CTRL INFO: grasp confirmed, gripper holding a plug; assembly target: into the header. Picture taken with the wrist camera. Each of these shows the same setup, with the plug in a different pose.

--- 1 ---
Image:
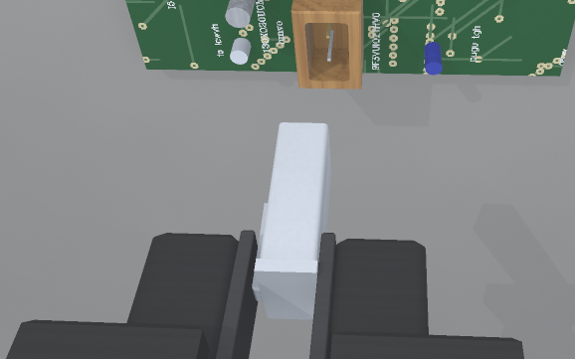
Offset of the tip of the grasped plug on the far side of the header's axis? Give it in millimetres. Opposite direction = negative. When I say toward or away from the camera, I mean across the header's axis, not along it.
+0.6
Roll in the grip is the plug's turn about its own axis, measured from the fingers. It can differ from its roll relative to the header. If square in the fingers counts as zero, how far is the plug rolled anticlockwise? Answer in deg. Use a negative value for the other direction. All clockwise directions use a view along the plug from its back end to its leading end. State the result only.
0
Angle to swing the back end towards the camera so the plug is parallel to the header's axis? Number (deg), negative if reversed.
+6
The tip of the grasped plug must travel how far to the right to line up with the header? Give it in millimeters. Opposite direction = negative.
+1.8
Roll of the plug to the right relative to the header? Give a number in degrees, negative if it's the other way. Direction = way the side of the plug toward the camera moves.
0
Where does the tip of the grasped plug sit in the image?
(306, 148)
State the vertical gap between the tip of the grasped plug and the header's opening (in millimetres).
27.1

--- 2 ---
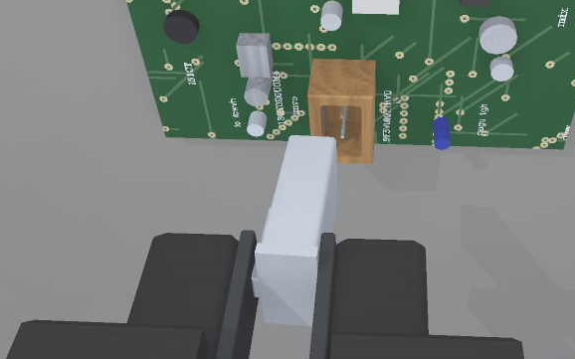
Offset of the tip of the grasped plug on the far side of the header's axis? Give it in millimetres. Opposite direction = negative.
-10.1
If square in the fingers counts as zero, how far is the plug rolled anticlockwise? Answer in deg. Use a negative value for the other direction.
0
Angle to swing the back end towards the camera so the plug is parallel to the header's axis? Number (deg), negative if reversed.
-5
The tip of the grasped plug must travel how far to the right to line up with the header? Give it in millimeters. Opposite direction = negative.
+4.6
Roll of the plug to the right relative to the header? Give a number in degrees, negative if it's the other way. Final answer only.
0
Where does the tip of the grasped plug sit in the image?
(314, 166)
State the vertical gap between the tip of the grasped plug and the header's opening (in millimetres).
20.5

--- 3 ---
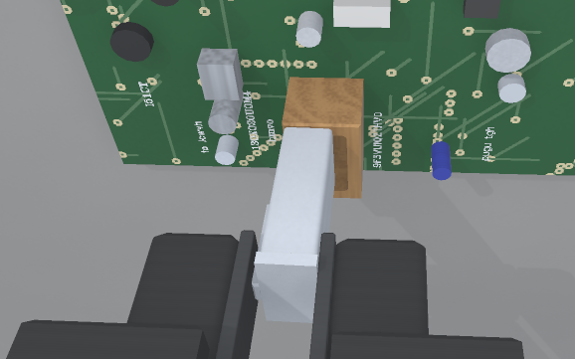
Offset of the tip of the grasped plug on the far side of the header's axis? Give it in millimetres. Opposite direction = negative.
-2.1
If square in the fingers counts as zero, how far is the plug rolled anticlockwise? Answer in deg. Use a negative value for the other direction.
0
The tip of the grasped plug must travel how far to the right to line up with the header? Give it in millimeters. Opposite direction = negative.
+2.6
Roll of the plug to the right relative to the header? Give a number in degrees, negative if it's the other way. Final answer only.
0
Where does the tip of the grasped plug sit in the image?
(310, 155)
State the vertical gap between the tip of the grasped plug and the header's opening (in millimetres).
0.2

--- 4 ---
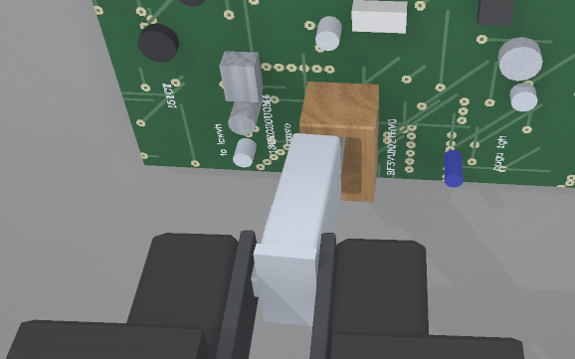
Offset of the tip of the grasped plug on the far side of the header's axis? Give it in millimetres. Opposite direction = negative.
-2.4
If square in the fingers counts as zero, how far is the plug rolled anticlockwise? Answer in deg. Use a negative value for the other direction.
0
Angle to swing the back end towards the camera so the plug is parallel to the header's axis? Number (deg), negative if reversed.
-3
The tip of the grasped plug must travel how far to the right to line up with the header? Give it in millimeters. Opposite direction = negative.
+3.8
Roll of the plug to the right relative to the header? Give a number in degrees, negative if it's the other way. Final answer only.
0
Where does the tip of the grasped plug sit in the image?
(318, 164)
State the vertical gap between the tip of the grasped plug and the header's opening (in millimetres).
2.9

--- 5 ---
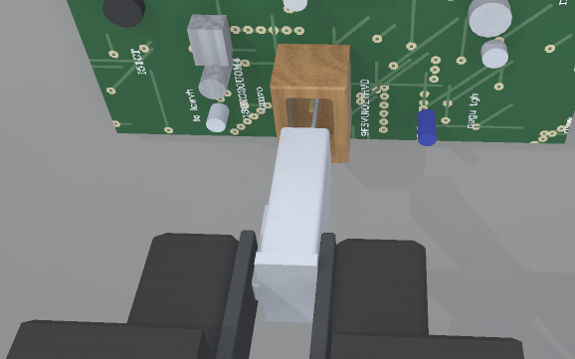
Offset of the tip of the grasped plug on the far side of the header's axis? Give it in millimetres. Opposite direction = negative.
0.0
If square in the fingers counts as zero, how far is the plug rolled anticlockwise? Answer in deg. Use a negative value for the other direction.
0
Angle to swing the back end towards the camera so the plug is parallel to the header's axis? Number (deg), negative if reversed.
0
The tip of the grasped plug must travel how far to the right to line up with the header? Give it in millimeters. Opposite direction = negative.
0.0
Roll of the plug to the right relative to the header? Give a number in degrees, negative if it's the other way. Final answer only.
0
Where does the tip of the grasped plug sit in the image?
(307, 155)
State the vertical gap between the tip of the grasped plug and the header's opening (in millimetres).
7.1

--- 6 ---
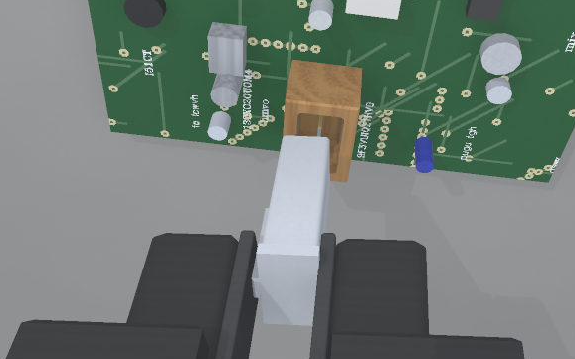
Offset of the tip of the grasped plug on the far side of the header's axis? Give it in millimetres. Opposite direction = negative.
-0.5
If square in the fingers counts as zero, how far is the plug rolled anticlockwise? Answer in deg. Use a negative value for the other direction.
-1
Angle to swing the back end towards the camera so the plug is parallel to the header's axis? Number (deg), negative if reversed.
-5
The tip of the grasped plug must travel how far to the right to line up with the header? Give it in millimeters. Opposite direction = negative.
+1.5
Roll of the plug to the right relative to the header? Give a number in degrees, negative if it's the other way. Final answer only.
-6
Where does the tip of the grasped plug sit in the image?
(307, 167)
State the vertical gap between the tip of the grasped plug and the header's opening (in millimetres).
6.9
